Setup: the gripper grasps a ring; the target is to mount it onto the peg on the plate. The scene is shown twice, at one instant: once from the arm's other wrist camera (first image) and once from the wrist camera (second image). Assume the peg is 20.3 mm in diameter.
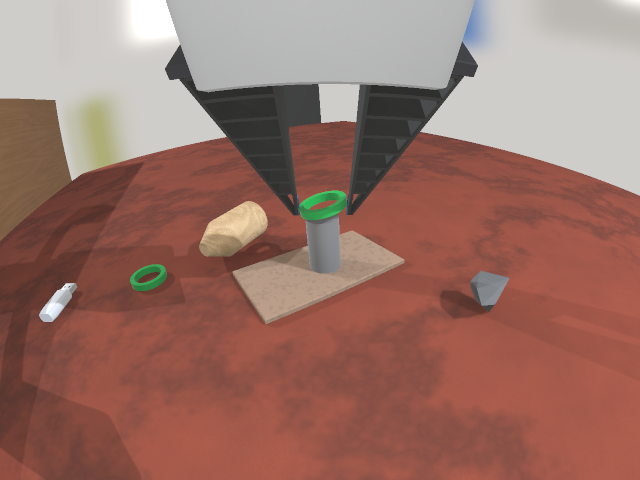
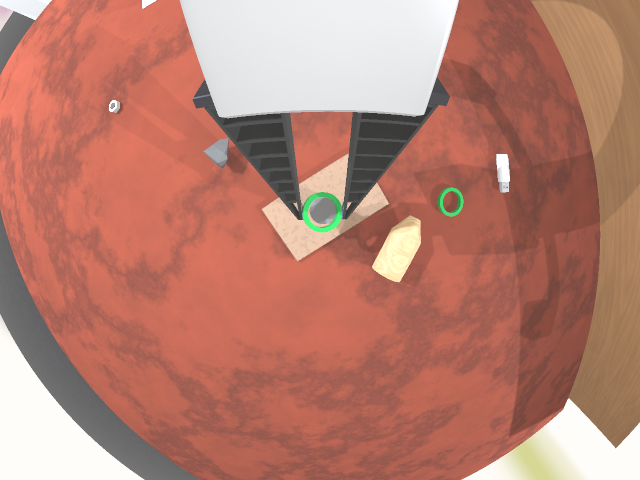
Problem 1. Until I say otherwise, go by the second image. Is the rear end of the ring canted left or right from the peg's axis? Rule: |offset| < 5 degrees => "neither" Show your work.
Leading end at [321, 211]
10 mm back along its center line: [325, 213]
If it were straight, that would be at [322, 213]
The difference has a component of 3.0 px right
At about 1.45 px/mm, that's 3.0 / 1.45 = 2.1 mm
Its rear end leans asin(2.1 / 10) = 12° that way, so its leading end points left
Final answer: Right
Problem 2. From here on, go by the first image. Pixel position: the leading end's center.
[324, 208]
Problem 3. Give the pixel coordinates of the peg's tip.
[322, 217]
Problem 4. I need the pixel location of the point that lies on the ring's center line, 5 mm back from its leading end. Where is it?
[321, 201]
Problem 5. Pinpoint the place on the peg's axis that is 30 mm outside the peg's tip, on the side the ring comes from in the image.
[318, 168]
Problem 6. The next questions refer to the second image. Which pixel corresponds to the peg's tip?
[323, 210]
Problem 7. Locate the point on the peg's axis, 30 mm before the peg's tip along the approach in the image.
[326, 216]
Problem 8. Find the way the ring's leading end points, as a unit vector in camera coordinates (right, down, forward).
[-0.25, -0.19, 0.95]
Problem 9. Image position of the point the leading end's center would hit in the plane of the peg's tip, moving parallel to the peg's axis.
[321, 211]
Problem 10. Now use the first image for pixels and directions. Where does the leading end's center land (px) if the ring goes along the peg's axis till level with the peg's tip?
[324, 216]
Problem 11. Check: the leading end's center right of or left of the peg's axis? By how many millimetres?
Right, 1.6 mm
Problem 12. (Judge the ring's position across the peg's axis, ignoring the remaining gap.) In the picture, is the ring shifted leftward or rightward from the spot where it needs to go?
It's shifted rightward.
